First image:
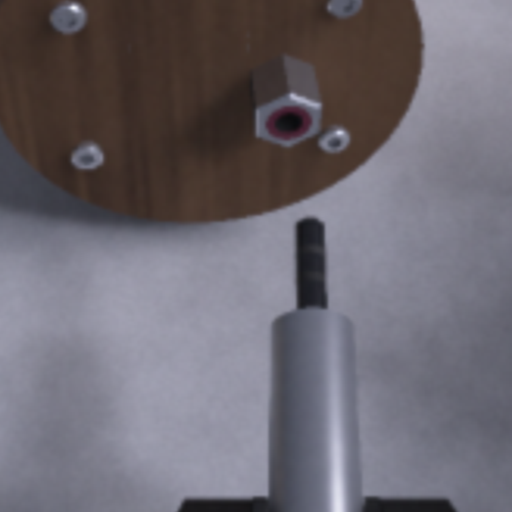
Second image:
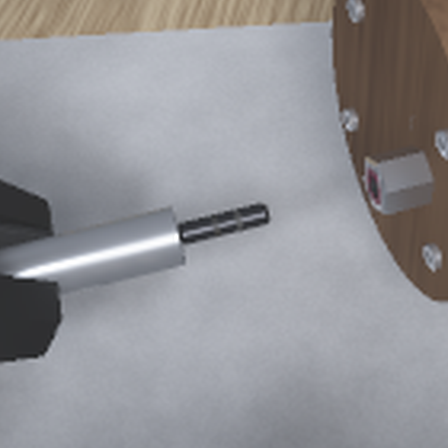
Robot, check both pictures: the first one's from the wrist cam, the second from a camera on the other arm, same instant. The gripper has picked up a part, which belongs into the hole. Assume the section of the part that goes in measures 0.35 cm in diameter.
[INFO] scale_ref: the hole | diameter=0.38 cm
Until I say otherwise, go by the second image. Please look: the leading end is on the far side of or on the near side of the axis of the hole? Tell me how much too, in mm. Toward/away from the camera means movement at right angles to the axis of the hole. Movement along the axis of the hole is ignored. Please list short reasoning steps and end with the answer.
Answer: The second image: leading end at (268, 212), hole at (373, 186)
The first image: leading end at (309, 222), hole at (288, 122)
Let g be the gap along the axis, d the offset away from the second image's camera, and s the offset downward in the second image
s ≈ -0.1 mm
In the second image it looks 16.4 mm out along the axis: 0.95 g + 0.3 d = 16.4
In the first image it looks 0.4 mm across the axis (right is positive): -0.77 d + 0.63 s = 0.4
Solving: g = 17.5 mm, d = -0.6 mm
So: 0.6 mm to the near side
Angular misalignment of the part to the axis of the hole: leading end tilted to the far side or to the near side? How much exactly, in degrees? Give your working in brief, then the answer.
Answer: If it were straight, the part would be seen about 78° from end-on
It's seen about 87° from end-on
Its back end leans 87 - 78 = 9° to the far side, so its leading end points to the near side
So: 9 degrees to the near side
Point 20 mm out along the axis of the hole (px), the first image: (310, 242)
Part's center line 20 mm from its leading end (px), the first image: (313, 380)
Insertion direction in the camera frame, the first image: [-0.12, -0.67, 0.73]
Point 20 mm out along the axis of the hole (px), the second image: (251, 217)
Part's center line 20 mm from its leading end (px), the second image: (140, 244)
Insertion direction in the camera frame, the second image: [0.95, -0.23, 0.19]
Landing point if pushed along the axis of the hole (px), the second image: (374, 185)
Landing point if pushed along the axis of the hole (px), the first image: (291, 119)
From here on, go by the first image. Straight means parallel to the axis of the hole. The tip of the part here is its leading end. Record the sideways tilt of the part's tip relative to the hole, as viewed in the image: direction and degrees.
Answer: Right, 7°
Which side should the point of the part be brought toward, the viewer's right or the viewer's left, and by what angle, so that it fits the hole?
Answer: The viewer's left, 7°
